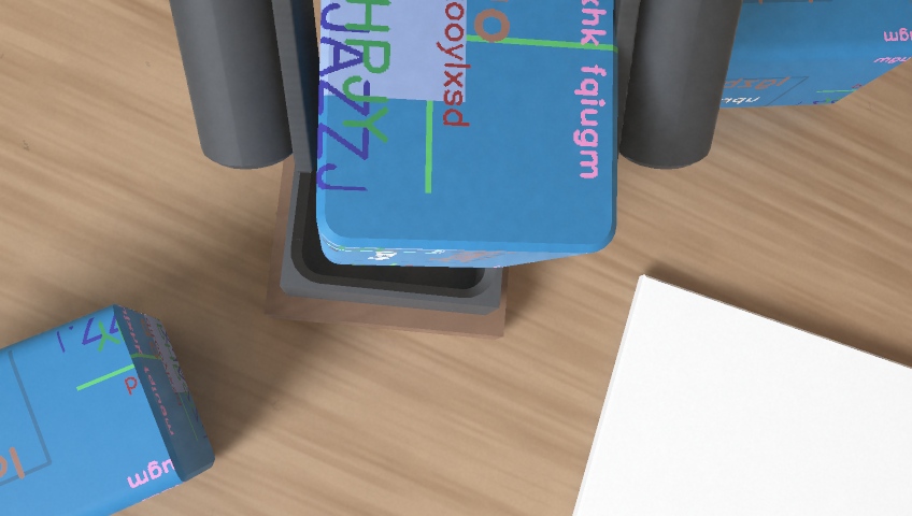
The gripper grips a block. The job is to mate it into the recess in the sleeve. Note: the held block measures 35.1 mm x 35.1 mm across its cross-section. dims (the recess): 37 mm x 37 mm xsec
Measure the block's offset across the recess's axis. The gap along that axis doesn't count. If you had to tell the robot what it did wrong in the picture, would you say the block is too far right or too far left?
I'd say it's too far right.

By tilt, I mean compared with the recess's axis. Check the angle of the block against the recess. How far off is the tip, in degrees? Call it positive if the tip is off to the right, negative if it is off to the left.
-1.8°

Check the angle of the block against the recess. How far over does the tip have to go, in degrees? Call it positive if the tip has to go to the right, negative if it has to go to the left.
+1.8°

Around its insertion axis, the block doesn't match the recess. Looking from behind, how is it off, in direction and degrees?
Counter-clockwise by 4.9°

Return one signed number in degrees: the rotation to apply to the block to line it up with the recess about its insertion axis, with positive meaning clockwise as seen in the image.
4.9

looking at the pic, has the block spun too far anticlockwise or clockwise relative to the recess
anticlockwise

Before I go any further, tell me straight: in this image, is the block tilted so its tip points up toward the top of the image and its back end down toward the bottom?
Yes
